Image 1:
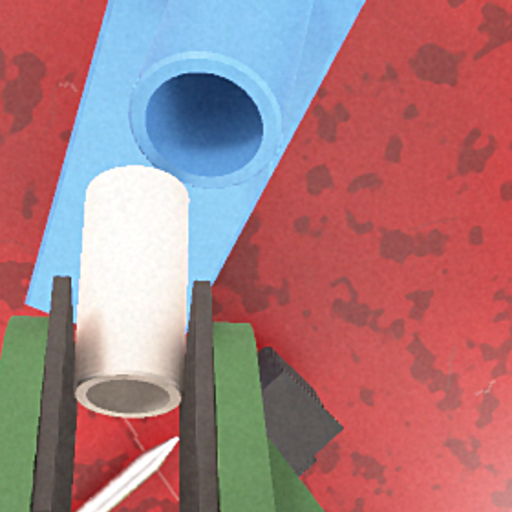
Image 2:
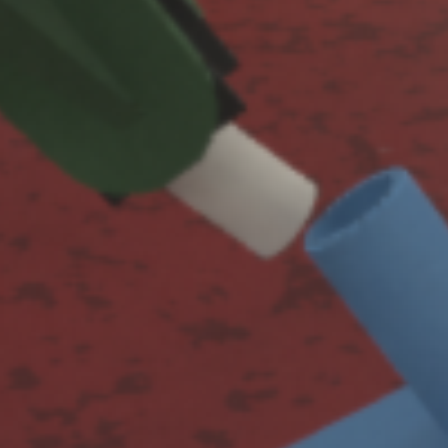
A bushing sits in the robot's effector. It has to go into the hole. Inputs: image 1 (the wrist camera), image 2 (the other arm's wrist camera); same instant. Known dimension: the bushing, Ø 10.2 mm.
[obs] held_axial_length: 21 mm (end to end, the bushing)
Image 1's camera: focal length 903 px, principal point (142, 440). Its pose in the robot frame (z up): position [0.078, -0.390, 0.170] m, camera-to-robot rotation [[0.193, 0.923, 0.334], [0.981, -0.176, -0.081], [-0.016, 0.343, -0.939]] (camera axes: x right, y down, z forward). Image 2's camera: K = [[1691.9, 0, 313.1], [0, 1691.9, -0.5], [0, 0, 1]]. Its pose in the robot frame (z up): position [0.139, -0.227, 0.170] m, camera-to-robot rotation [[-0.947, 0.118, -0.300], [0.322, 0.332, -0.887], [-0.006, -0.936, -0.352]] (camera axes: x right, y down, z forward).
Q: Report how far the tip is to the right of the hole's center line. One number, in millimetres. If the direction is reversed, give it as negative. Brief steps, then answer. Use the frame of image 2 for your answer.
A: Tip at (286, 219), hole at (353, 206)
Gap along the axis ≈ 1.6 mm
Pushed straight in, it lands at (295, 230)
Its miss has a component of 60.7 px left
Scale that way ≈ 8.81 px/mm
Offset = 60.7 / 8.81 = 6.9 mm
Answer: -6.9
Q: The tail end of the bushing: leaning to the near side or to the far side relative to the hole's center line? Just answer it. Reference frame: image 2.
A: Near side
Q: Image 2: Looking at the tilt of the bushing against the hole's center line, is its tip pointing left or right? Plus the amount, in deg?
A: Right, 16 deg
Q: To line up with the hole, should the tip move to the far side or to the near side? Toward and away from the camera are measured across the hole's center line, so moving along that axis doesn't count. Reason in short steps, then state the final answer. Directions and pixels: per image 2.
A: Image 2: tip at (286, 219), hole at (353, 206)
Image 1: tip at (137, 199), hole at (203, 127)
Let g be the gap along the axis, d the offset away from image 2's camera, and s the offset to the right in image 2
s ≈ -6.9 mm
In image 2 it looks 3.4 mm out along the axis: 0.97 g + 0.26 d = 3.4
In image 1 it looks -4.1 mm across the axis (right is positive): -0.92 d - 0.38 s = -4.1
Solving: g = 1.5 mm, d = 7.3 mm
Answer: Near side
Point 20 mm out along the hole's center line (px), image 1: (155, 280)
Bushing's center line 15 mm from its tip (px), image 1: (131, 334)
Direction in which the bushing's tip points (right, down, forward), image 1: [0.04, -0.93, 0.36]
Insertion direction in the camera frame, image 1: [0.23, -0.80, 0.56]
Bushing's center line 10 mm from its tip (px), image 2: (220, 171)
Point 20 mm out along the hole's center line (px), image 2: (247, 65)
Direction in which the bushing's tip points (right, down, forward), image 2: [0.75, 0.58, 0.30]
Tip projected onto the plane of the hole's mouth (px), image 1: (141, 188)
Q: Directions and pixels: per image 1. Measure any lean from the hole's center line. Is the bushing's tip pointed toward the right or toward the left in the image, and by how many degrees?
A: Toward the left, 14°
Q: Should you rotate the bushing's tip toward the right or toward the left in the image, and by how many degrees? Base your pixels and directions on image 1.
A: Toward the right, 14°
